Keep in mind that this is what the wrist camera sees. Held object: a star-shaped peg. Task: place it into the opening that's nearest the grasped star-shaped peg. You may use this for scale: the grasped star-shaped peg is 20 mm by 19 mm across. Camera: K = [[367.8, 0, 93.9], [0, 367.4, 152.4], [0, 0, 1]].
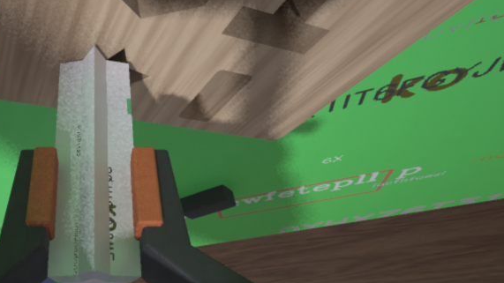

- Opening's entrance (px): (108, 79)
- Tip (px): (94, 68)
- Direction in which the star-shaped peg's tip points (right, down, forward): [0.00, -0.87, 0.49]
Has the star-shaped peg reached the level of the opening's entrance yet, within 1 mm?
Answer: Yes
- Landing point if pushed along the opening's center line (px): (94, 66)
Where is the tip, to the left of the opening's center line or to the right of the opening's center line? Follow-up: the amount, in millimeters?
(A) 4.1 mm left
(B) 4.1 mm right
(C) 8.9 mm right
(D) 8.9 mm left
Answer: A
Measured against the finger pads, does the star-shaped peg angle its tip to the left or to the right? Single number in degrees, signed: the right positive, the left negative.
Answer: 0
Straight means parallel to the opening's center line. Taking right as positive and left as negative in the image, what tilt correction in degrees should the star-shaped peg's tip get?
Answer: -3°
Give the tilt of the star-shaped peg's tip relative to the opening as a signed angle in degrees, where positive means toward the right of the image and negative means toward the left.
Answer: +3°
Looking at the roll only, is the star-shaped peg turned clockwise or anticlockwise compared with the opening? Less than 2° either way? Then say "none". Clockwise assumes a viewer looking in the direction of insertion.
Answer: Anticlockwise
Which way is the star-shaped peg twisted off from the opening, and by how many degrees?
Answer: Counterclockwise, 19°
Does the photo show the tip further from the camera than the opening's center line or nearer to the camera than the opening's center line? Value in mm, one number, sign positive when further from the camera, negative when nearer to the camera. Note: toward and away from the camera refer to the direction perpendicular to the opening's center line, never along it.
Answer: -6.1
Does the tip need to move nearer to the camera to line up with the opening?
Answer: No
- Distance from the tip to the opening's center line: 7.3 mm
